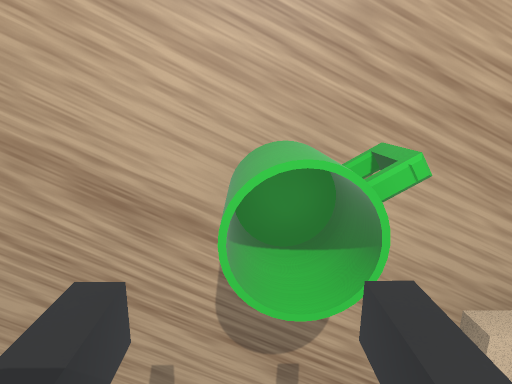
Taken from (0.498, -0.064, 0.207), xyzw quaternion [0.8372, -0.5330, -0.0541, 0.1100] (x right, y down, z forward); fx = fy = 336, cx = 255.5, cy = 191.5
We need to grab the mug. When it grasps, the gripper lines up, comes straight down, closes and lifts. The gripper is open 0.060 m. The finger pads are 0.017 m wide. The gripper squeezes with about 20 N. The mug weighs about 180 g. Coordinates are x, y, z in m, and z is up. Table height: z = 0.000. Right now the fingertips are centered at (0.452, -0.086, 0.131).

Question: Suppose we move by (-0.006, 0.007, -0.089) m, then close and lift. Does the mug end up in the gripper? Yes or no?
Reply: Yes

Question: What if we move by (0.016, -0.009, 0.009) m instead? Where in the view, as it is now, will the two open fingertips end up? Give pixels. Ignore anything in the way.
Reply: (176, 295) and (441, 293)

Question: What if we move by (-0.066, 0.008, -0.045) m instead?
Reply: (92, 368) and (235, 367)

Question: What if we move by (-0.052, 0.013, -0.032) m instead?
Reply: (76, 362) and (237, 360)
